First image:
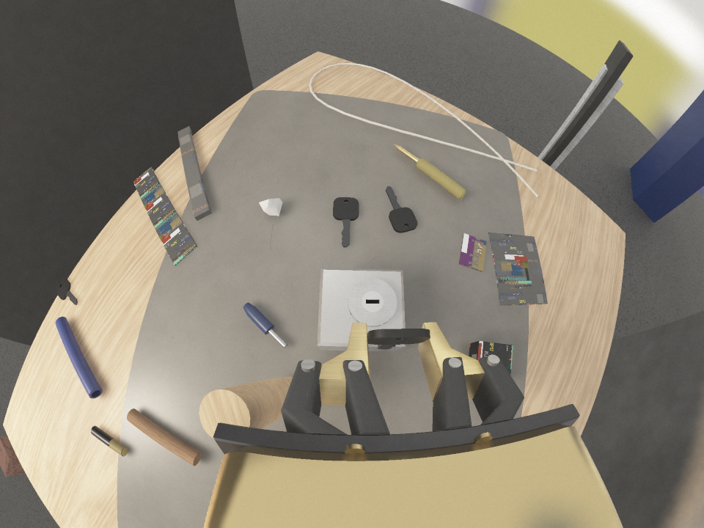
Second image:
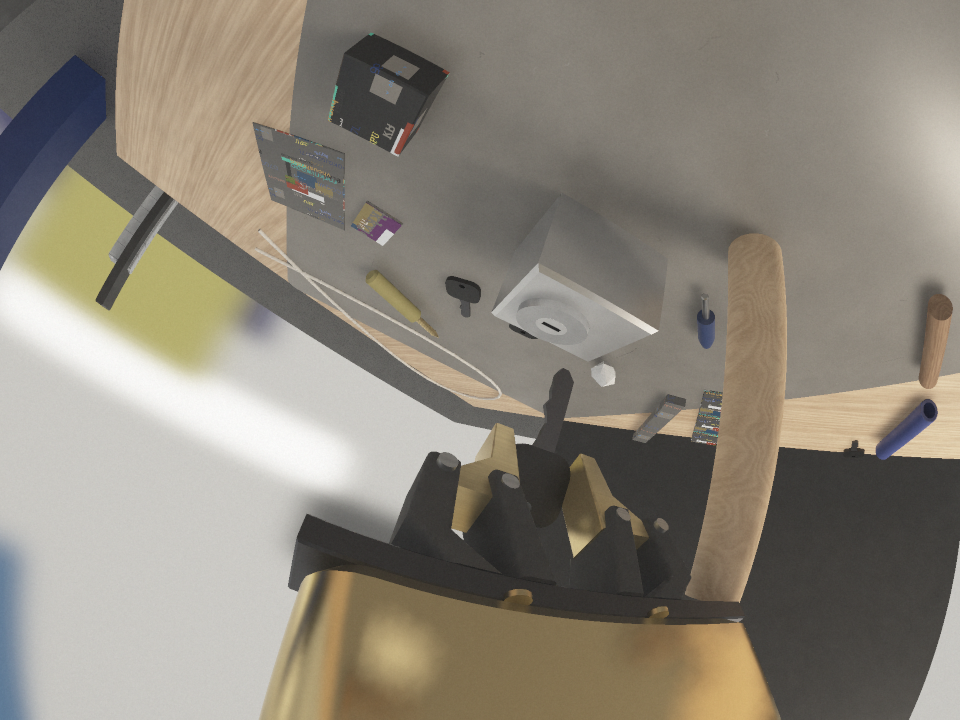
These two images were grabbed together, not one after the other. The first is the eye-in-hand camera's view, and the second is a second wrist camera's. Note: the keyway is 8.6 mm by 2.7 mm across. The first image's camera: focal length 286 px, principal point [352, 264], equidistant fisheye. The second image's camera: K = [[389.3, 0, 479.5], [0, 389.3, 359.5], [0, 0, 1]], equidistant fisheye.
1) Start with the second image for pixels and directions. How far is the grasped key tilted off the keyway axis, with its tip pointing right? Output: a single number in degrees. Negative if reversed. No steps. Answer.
-1

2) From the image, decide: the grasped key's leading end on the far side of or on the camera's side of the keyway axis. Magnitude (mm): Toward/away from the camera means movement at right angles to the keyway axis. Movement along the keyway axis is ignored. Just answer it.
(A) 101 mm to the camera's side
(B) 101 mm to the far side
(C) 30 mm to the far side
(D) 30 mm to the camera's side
D

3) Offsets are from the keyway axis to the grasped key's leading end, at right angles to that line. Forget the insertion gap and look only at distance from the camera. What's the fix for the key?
Move it away from the camera.

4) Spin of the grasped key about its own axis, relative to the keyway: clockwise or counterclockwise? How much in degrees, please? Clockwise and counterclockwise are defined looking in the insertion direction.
0 deg

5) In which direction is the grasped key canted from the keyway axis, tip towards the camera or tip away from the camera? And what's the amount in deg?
towards, 1 deg

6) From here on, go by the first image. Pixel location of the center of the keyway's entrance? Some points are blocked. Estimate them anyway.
[372, 301]

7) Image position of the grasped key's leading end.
[384, 347]

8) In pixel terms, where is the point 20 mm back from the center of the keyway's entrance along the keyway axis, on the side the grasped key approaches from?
[376, 293]

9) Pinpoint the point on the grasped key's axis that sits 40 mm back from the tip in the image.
[397, 336]

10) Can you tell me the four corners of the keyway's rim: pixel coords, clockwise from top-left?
[366, 299], [379, 299], [379, 303], [366, 303]

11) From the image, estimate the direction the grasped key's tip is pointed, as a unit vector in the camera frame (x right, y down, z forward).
[-0.02, 0.38, 0.92]

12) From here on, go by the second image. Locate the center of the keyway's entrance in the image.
[551, 326]

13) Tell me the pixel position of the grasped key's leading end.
[564, 369]

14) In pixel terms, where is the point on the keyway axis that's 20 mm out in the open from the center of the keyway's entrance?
[538, 369]

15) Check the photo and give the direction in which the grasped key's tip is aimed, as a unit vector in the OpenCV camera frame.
[0.32, -0.90, 0.30]

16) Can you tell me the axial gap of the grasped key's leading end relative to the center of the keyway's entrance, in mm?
29 mm

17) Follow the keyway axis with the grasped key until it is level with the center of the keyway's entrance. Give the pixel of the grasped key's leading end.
[584, 296]

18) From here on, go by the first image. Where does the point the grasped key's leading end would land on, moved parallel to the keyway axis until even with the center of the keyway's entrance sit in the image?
[377, 351]
